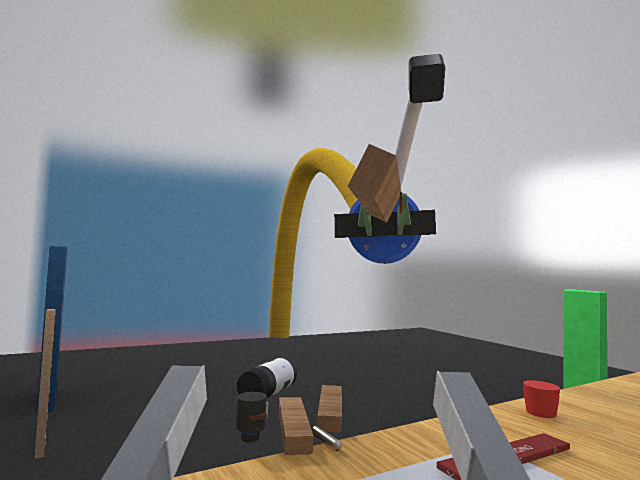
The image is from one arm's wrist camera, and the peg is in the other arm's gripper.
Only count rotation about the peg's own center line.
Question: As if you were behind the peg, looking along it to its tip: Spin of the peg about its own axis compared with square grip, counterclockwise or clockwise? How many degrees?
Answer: 29° counterclockwise
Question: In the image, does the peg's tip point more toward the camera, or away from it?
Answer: Toward
